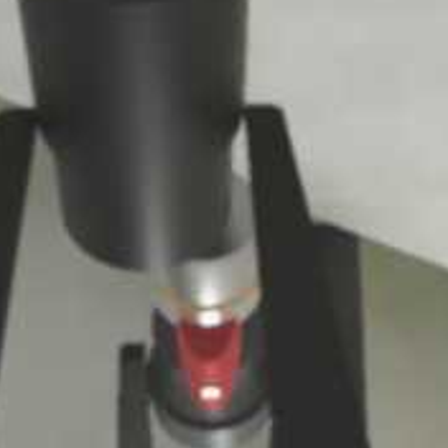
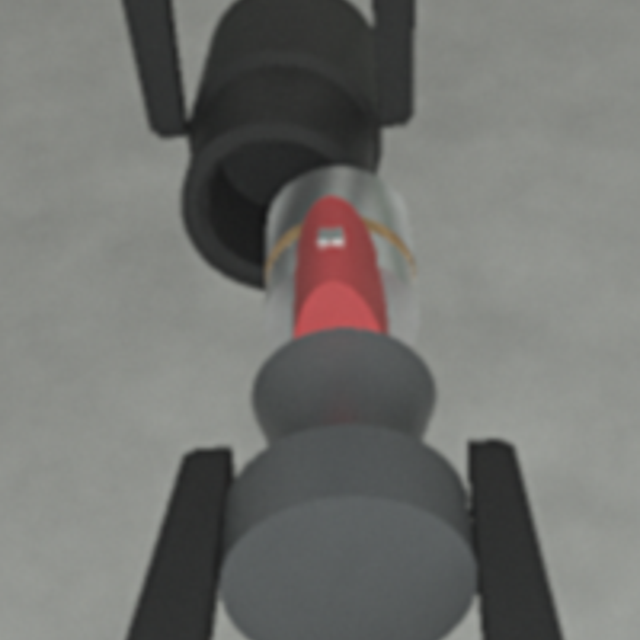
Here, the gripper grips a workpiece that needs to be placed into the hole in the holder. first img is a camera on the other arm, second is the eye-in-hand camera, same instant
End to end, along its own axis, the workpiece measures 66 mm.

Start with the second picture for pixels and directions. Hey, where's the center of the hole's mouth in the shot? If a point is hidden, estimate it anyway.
(276, 211)

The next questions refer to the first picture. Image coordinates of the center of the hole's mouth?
(146, 201)

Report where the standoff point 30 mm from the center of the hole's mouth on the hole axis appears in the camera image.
(152, 309)

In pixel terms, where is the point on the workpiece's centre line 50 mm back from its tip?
(210, 354)

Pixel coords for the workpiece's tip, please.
(202, 210)

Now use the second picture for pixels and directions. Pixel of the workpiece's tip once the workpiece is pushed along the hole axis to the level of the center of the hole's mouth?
(339, 212)

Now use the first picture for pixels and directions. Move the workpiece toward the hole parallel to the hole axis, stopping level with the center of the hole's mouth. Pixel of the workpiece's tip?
(202, 196)

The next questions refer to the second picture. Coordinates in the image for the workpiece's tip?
(339, 225)

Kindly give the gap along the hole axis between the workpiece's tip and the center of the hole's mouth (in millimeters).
3.6 mm

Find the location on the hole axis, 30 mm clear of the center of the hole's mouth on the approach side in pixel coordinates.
(261, 328)

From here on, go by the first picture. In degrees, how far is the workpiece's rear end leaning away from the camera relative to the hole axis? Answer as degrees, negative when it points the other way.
5

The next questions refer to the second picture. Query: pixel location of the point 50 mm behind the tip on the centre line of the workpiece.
(346, 477)
